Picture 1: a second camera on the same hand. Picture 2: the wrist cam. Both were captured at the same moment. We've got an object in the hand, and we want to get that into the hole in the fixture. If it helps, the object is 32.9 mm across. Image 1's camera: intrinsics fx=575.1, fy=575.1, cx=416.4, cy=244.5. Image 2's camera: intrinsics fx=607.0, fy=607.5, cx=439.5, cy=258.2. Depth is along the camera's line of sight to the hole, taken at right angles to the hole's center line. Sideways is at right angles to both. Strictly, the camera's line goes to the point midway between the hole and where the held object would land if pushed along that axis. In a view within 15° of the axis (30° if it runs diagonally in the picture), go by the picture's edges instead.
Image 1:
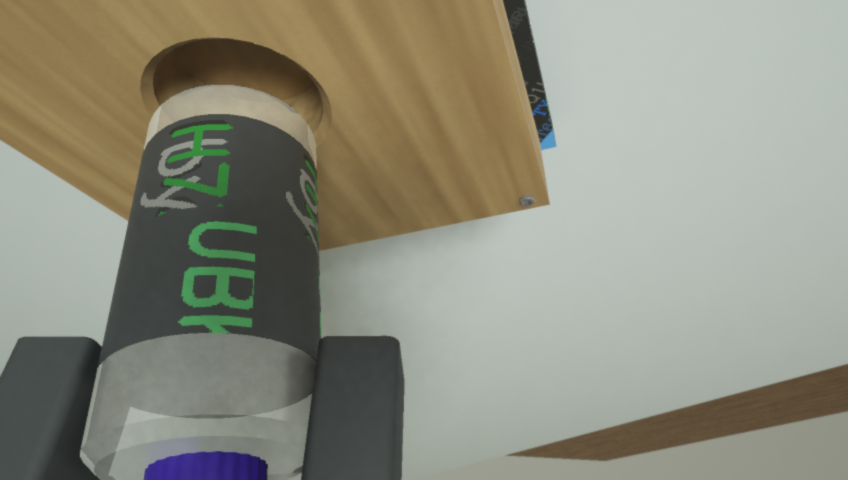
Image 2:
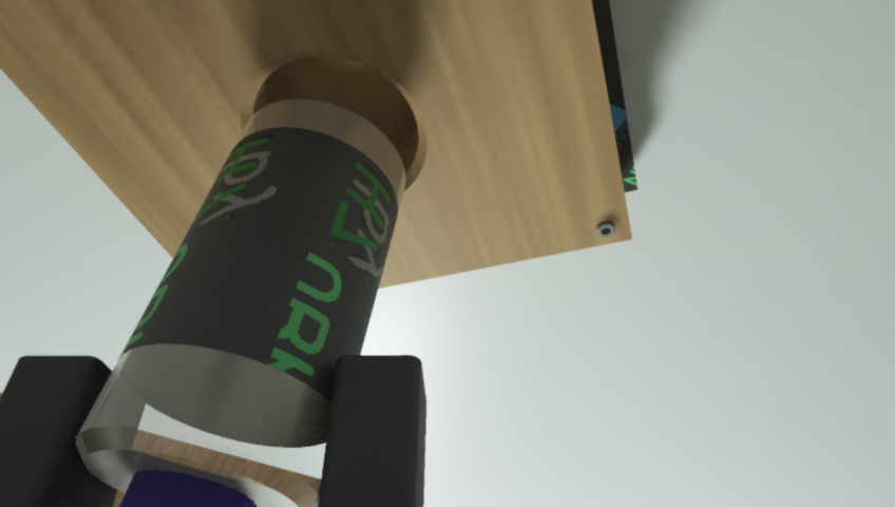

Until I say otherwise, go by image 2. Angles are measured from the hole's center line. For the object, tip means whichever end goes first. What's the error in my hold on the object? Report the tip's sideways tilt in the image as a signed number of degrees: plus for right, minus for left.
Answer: 3°
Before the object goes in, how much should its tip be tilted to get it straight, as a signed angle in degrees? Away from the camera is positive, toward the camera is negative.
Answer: +8°
